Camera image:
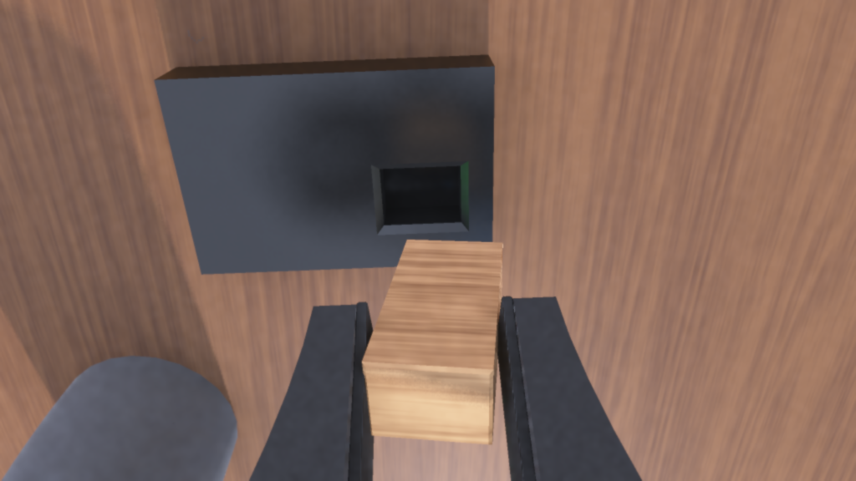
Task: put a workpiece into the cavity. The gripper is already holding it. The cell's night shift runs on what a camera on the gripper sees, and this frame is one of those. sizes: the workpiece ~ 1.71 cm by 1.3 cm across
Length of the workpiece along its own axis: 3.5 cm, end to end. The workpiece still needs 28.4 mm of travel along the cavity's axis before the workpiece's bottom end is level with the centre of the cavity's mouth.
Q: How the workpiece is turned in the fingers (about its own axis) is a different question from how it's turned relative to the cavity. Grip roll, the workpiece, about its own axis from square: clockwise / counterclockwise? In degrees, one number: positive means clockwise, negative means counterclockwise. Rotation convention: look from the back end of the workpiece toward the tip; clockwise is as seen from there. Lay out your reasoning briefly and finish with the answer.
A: Across its tip, its midline runs from (412, 269) to (499, 273)
Square in the fingers, that would run from (412, 269) to (499, 273)
So it's rolled about 0°
Answer: 0
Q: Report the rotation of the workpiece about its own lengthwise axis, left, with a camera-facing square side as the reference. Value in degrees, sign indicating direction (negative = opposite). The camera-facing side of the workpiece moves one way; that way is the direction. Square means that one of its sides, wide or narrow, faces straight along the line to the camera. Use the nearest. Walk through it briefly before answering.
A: Across its tip, its midline runs from (412, 269) to (499, 273)
Square to the camera, that would run from (412, 262) to (498, 280)
So it's rolled about 11° left
Answer: 11
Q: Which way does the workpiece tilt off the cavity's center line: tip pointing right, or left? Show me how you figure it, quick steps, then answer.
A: Tip at (455, 271)
30 mm back along its center line: (433, 379)
If it were straight, that would be at (466, 379)
The difference has a component of 32.7 px left
At about 7.13 px/mm, that's 32.7 / 7.13 = 4.6 mm
Its back end leans asin(4.6 / 30) = 9° that way, so its tip points right
Answer: right
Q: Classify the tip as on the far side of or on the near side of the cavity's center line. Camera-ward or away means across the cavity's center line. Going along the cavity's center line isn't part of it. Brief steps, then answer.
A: Tip at (455, 271), cavity at (421, 199)
Gap along the axis ≈ 28.4 mm
Pushed straight in, it lands at (448, 207)
Its miss has a component of 10.1 px to the far side
Scale that way ≈ 4.09 px/mm
Offset = 10.1 / 4.09 = 2.5 mm
Answer: far side
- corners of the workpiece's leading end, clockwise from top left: (410, 240), (499, 243), (498, 300), (413, 297)
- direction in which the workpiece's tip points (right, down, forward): [0.14, -0.47, 0.87]
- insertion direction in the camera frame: [-0.02, -0.46, 0.89]
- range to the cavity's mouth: 13.6 cm
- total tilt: 9°
